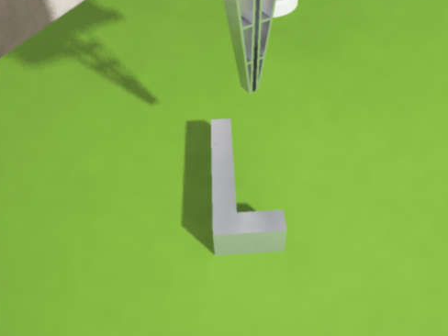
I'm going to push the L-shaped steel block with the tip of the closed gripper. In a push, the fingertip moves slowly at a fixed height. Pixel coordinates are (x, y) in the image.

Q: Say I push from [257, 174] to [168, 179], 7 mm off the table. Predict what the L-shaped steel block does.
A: It slides, and turns counterclockwise by about 50° (seen from above).
